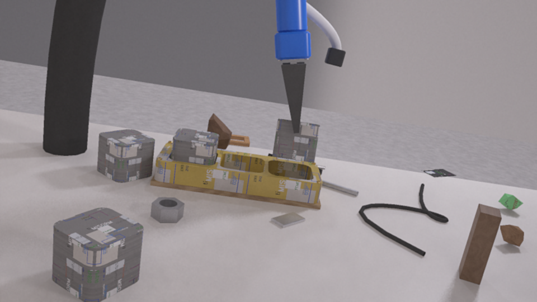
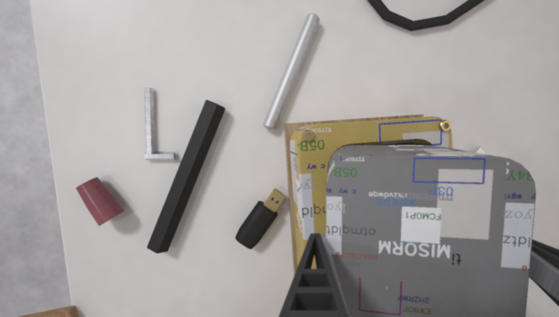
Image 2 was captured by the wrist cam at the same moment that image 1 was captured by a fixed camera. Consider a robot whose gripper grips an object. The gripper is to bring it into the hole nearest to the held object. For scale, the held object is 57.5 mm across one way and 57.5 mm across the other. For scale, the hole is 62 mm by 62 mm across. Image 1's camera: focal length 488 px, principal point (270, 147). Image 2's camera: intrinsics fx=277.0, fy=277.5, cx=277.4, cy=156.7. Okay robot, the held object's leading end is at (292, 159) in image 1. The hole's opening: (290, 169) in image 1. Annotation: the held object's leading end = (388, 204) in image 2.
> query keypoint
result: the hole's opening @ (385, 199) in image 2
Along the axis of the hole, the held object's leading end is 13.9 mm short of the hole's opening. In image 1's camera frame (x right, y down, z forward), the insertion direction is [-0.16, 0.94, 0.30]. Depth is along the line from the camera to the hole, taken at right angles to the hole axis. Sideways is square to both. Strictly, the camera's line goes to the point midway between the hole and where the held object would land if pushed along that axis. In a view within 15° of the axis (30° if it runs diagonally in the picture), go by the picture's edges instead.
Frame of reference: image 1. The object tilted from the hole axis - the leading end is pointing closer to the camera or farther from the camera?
closer

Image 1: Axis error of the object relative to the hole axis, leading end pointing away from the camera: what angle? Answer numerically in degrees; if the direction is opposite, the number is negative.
-17

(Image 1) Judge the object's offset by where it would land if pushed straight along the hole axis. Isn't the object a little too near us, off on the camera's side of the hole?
No

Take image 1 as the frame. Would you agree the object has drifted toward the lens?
No

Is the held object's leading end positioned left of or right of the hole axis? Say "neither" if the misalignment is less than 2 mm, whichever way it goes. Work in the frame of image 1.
neither

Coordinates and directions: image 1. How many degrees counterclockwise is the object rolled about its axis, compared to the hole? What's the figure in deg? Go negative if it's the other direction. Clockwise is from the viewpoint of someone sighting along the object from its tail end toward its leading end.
-3

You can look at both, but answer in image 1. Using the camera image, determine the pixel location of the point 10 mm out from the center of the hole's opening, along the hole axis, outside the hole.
(291, 162)

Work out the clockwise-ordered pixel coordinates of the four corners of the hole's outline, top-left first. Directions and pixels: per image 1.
(268, 159), (310, 165), (314, 181), (268, 174)

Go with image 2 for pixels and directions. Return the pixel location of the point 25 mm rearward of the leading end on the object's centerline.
(401, 221)

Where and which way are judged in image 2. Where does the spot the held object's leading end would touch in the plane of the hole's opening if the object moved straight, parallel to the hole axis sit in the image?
(375, 197)

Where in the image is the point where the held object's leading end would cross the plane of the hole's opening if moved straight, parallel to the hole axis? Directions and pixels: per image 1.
(291, 168)
